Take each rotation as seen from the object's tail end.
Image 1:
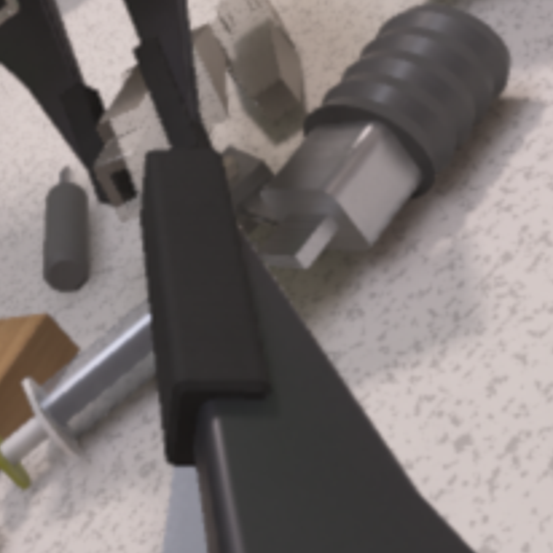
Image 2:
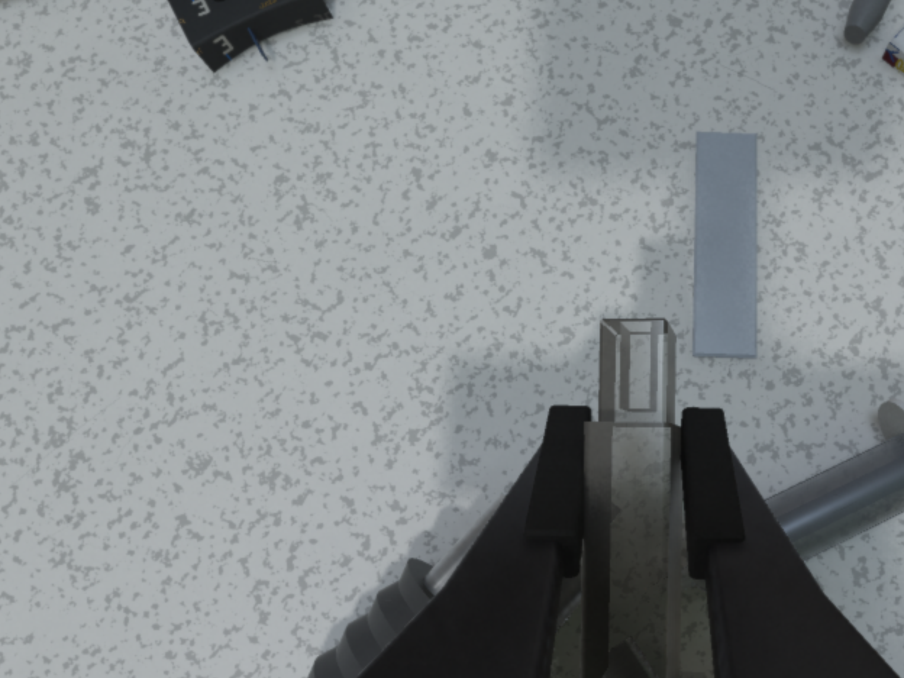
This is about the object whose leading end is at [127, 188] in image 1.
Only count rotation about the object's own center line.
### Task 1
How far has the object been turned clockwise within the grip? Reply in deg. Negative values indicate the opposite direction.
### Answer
-9
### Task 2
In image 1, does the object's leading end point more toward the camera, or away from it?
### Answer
toward
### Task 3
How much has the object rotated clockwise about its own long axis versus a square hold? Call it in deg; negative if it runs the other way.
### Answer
-9
